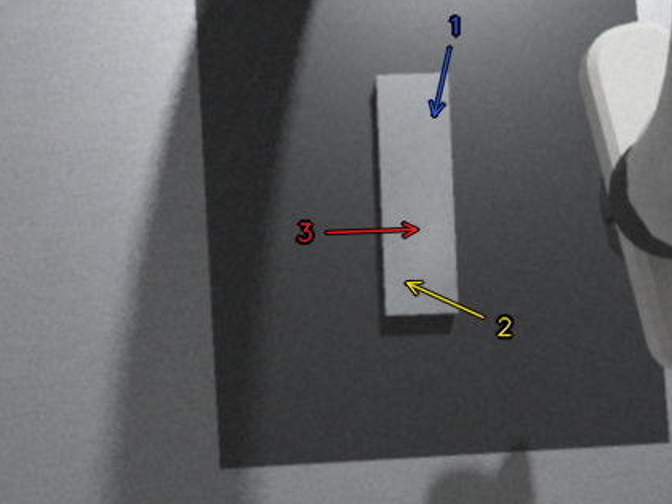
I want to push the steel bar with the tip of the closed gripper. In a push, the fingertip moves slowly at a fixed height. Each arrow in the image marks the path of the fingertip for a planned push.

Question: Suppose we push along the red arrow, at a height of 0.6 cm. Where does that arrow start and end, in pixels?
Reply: From (326, 232) to (416, 229)

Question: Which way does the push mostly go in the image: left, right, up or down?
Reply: right

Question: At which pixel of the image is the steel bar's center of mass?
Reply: (415, 195)

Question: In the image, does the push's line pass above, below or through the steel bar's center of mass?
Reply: Below it

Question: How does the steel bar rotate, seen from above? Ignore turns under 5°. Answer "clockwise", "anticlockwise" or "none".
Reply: anticlockwise
